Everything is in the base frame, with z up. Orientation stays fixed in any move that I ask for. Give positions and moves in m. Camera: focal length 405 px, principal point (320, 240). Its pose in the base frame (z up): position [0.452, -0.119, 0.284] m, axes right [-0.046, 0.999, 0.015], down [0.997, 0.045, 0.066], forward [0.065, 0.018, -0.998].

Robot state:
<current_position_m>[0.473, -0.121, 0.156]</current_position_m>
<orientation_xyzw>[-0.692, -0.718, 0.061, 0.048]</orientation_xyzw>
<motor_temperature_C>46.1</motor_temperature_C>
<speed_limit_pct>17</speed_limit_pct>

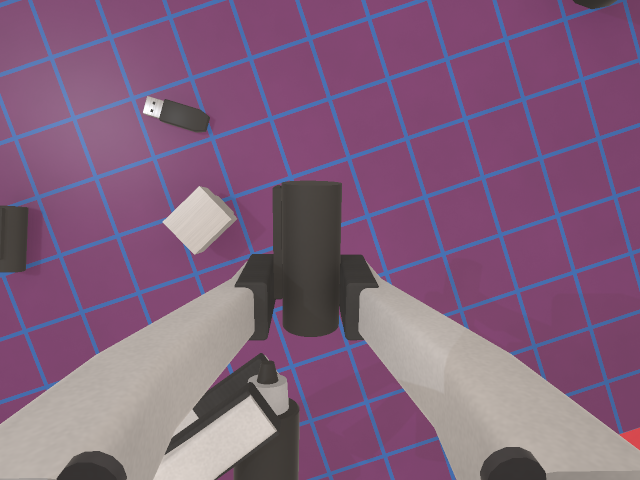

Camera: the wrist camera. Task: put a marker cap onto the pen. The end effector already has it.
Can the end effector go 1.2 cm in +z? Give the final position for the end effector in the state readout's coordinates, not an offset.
[0.473, -0.121, 0.168]
